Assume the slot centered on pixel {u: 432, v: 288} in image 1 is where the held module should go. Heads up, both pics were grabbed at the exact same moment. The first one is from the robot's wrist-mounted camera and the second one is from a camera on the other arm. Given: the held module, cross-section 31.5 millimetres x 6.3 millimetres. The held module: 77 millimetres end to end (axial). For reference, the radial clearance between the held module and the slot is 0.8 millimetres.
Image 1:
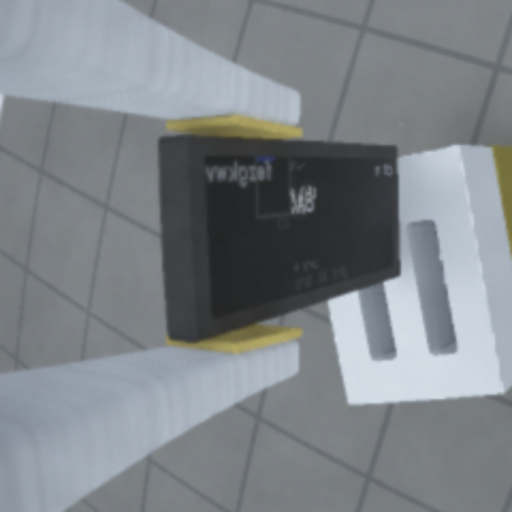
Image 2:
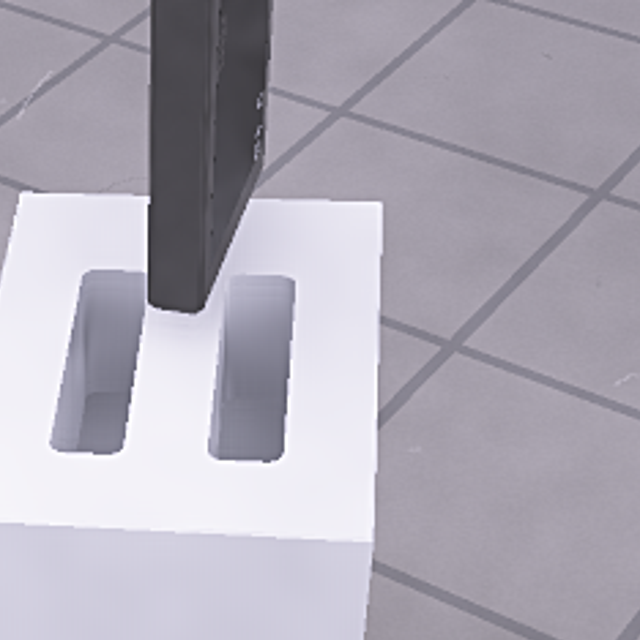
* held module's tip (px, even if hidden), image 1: [389, 211]
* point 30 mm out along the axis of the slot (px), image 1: [374, 311]
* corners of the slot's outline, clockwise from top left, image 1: [405, 223], [434, 218], [459, 353], [429, 356]
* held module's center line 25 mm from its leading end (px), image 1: [338, 218]
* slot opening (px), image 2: [253, 363]
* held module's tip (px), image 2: [207, 238]
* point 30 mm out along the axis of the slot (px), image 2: [264, 118]
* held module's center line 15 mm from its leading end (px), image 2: [211, 122]
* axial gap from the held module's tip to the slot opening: 2.4 mm
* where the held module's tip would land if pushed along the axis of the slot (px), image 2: [207, 255]
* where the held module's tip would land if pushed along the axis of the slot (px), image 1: [393, 210]

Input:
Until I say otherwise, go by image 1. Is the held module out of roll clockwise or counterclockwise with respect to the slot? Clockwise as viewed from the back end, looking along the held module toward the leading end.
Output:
clockwise

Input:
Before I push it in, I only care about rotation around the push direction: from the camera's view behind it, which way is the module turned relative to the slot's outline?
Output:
Clockwise

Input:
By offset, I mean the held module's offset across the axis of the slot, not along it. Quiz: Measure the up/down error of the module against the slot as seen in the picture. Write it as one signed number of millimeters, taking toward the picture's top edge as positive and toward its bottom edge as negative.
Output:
+20.4 mm

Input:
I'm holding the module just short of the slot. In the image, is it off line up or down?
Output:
up

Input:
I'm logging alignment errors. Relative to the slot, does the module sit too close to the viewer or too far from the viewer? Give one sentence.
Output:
It sits too far from the viewer.

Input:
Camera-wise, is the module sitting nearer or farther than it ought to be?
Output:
farther

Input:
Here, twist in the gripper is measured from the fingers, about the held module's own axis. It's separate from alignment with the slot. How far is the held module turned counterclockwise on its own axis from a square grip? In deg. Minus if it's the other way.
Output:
0

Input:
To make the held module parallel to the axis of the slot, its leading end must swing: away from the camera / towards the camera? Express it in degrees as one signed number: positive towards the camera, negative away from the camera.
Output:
1

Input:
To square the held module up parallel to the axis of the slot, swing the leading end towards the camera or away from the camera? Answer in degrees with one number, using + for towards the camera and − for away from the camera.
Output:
1

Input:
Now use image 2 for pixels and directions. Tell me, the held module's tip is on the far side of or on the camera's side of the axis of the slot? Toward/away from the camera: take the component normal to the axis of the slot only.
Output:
far side

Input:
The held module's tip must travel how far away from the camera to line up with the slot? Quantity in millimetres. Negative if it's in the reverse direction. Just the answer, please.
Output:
-20.2
